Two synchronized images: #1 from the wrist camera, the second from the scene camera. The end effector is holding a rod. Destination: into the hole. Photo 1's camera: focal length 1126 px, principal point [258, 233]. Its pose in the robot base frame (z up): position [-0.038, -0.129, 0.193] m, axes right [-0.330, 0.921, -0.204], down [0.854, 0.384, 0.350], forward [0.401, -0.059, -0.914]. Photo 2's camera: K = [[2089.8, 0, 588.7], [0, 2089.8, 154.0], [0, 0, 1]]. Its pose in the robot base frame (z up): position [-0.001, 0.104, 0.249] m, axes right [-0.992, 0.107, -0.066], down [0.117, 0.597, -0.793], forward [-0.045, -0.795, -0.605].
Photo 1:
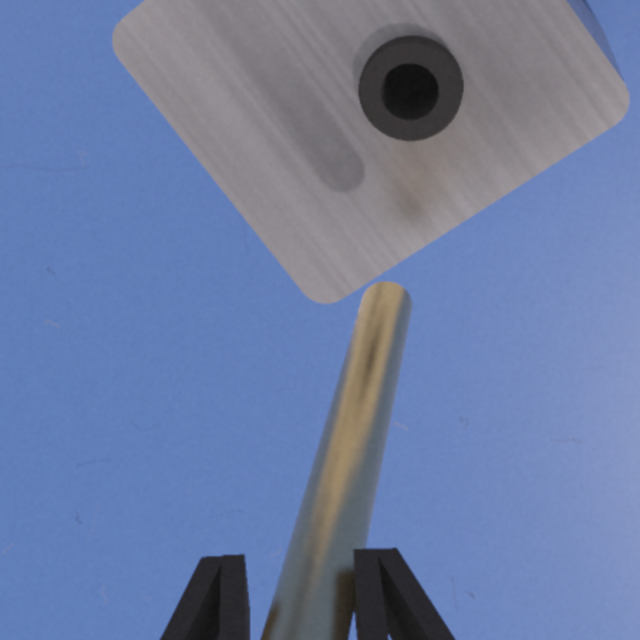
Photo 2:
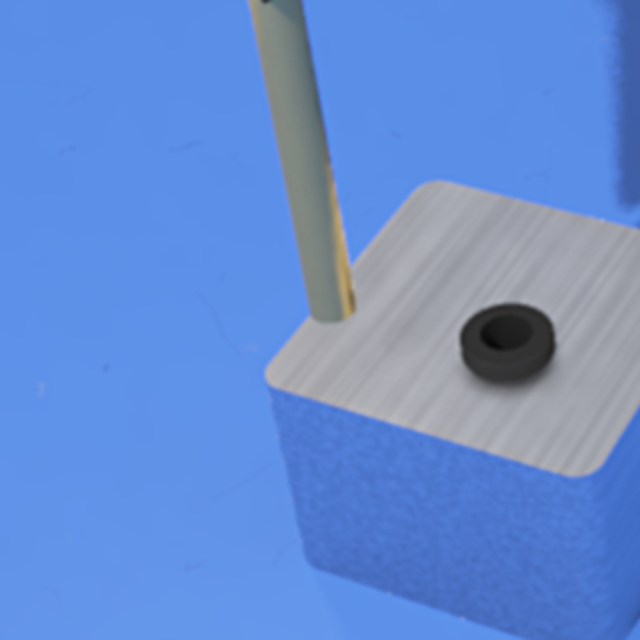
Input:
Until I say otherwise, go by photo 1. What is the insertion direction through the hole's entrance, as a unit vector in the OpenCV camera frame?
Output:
[0.20, -0.35, 0.91]
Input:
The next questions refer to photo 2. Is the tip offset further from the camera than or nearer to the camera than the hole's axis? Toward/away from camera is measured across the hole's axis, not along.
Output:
Nearer
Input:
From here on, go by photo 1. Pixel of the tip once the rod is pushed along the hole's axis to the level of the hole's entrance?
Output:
[397, 260]
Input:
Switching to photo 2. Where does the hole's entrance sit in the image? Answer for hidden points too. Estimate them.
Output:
[506, 332]
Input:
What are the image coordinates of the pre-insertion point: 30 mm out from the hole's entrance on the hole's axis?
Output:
[487, 172]
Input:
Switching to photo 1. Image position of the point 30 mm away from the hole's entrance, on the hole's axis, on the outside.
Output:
[387, 155]
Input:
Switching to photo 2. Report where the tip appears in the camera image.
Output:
[333, 307]
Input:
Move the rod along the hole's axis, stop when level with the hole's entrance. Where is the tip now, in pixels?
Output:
[348, 389]
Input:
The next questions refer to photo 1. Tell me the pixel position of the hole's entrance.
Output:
[409, 91]
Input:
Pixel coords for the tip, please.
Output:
[386, 304]
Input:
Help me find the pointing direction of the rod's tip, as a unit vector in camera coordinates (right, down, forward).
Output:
[0.20, -0.35, 0.91]
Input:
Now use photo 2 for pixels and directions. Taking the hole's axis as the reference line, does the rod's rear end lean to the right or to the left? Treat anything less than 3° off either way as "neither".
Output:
neither
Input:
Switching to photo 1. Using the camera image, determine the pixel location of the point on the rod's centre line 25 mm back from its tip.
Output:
[364, 396]
